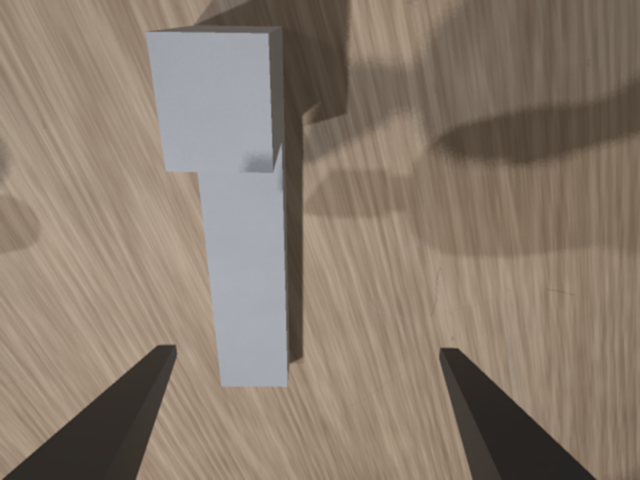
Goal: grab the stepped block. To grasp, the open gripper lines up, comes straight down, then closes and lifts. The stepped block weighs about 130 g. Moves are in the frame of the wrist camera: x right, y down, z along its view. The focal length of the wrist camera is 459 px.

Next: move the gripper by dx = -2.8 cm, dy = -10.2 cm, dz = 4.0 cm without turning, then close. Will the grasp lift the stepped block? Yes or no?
Yes

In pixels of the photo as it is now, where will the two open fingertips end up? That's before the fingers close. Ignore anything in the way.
[137, 60] and [341, 64]

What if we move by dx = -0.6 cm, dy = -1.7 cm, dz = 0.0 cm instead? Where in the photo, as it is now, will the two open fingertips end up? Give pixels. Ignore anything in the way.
[158, 291] and [421, 294]

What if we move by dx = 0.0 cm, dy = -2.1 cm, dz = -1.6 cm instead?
[157, 282] and [454, 286]

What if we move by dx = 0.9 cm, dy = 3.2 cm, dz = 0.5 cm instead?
[211, 447] and [464, 450]

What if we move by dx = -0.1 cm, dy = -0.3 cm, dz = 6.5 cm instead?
[220, 308] and [398, 310]
